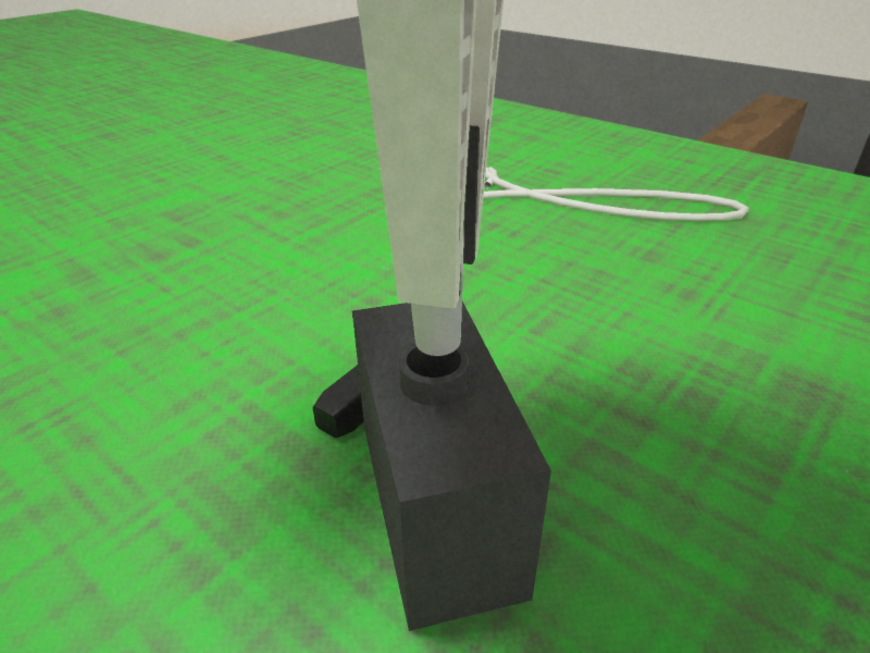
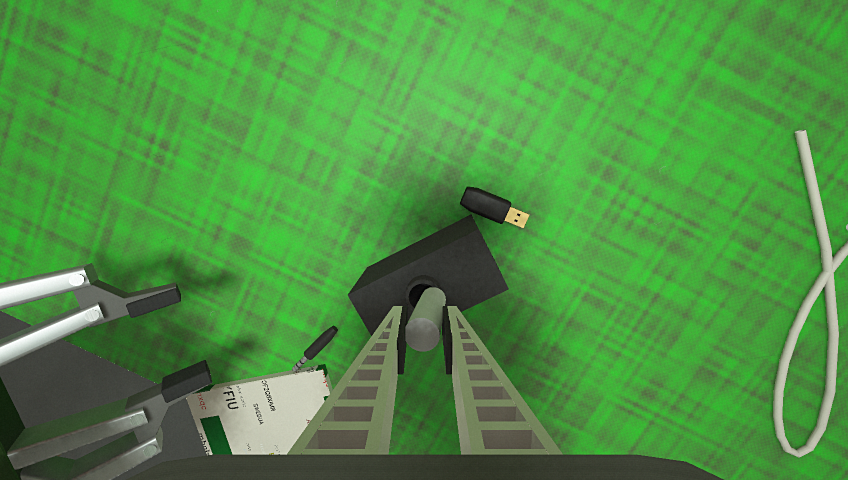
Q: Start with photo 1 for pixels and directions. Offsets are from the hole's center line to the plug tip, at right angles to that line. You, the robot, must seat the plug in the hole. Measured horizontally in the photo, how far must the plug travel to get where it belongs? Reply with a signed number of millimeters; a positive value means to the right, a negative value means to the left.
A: -1 mm
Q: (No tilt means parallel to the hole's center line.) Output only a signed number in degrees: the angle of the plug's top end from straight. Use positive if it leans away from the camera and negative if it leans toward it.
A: -4.9
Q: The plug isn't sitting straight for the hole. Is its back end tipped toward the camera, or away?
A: Toward
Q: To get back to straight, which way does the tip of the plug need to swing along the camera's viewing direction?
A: Toward the camera
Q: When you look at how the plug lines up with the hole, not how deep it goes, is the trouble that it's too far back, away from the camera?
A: Yes
